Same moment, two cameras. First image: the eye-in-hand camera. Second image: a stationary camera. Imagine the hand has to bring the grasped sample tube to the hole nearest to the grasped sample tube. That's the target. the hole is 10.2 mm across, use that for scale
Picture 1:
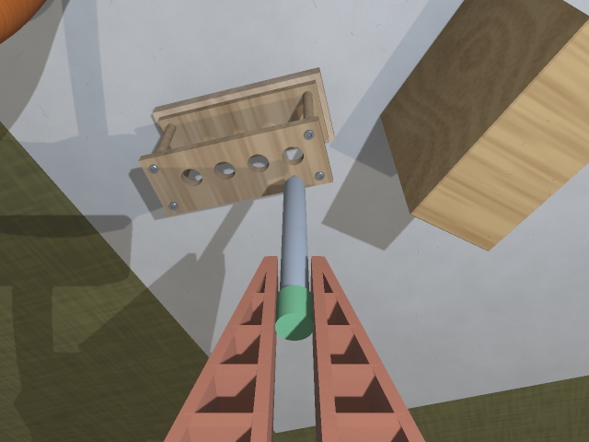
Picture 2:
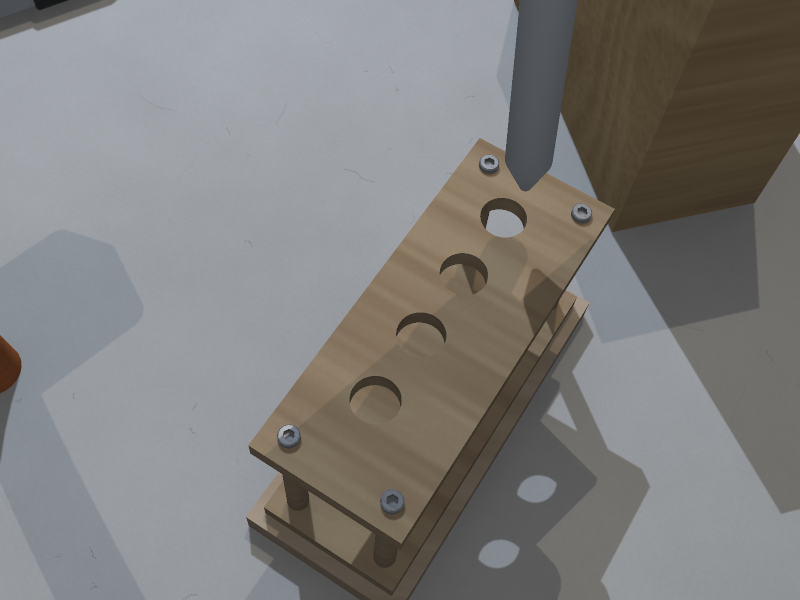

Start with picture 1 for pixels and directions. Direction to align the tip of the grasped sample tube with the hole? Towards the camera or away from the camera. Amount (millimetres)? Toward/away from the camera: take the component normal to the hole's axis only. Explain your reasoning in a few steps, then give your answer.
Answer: Picture 1: tip at (294, 177), hole at (292, 156)
Picture 2: tip at (525, 186), hole at (503, 217)
Let g be the gap along the axis, d the offset away from picture 1's camera, and s the offset to the right in picture 1
s ≈ 0.8 mm
In picture 1 it looks 9.5 mm out along the axis: 0.53 g + 0.85 d = 9.5
In picture 2 it looks 7.0 mm out along the axis: 0.56 g - 0.44 d + 0.7 s = 7.0
Solving: g = 13.6 mm, d = 2.7 mm
=> 2.7 mm towards
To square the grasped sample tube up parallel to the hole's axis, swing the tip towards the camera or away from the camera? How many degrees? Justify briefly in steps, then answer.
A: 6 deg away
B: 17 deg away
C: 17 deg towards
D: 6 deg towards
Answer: If it were straight, the grasped sample tube would be seen about 34° from end-on
It's seen about 28° from end-on
Its rear end leans 34 - 28 = 6° towards the camera, so its tip points away from the camera
=> D
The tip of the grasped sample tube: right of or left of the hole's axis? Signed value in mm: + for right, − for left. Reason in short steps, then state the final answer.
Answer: Tip at (294, 177), hole at (292, 156)
Gap along the axis ≈ 13.6 mm
Pushed straight in, it lands at (294, 161)
Its miss has a component of 1.7 px right
Scale that way ≈ 2.13 px/mm
Offset = 1.7 / 2.13 = 0.8 mm
=> 0.8
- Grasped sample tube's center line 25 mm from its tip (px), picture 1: (294, 206)
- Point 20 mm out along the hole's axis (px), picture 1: (292, 180)
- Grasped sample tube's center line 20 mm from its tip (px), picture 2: (533, 118)
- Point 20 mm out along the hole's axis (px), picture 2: (517, 162)
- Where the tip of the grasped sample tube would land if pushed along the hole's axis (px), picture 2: (515, 223)
